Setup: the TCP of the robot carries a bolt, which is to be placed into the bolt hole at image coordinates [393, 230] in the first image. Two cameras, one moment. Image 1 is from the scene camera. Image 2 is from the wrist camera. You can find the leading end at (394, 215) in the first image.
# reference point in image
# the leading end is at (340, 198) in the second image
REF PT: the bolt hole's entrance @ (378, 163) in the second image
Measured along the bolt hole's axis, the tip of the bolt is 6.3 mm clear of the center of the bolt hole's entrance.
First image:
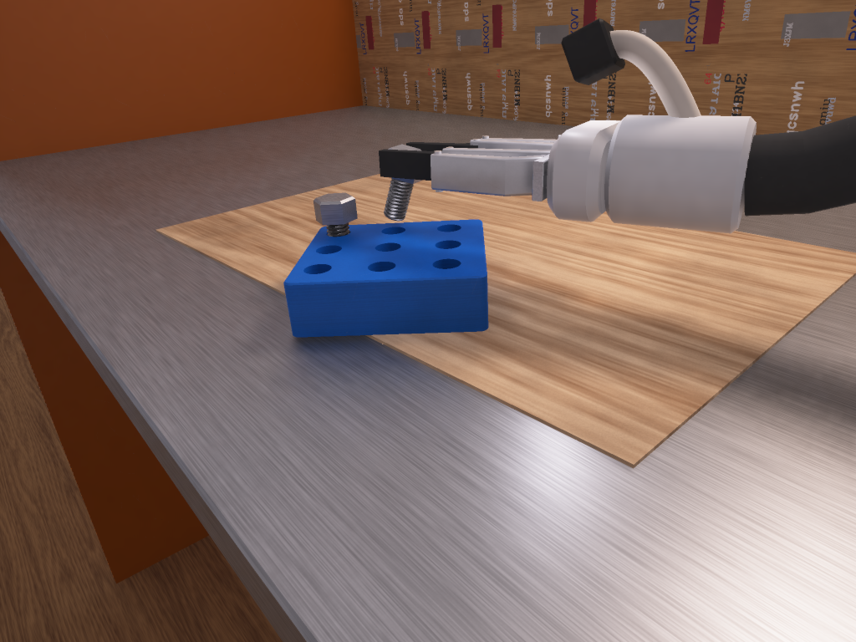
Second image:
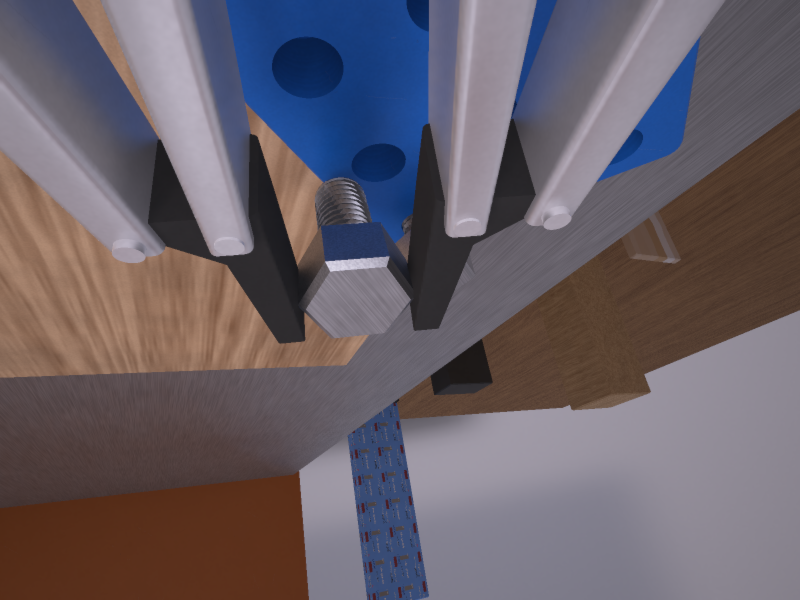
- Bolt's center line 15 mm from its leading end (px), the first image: (398, 196)
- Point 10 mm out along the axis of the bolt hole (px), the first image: (392, 216)
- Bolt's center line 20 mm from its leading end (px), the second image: (347, 237)
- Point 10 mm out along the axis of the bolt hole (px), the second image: (383, 190)
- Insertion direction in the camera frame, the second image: [-0.16, -0.90, 0.41]
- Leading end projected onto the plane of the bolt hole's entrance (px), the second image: (337, 182)
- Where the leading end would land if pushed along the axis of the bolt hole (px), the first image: (395, 224)

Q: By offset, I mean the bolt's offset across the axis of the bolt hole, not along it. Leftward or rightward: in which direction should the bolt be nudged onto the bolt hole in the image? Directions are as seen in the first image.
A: Leftward

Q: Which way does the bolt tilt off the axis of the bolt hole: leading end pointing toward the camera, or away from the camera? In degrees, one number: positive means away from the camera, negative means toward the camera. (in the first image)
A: 12.4

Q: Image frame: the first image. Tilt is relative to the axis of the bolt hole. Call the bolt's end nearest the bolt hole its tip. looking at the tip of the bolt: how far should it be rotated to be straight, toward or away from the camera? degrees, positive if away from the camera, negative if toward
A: -12.4°

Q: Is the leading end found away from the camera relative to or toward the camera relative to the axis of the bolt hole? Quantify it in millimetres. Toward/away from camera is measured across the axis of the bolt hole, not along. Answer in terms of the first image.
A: 14.5 mm away

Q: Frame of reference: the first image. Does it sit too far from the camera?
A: Yes.

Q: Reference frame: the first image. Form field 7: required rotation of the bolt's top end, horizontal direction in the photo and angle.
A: Left, 16.6°

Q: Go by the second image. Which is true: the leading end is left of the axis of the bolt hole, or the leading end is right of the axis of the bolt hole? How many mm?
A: 13.4 mm left
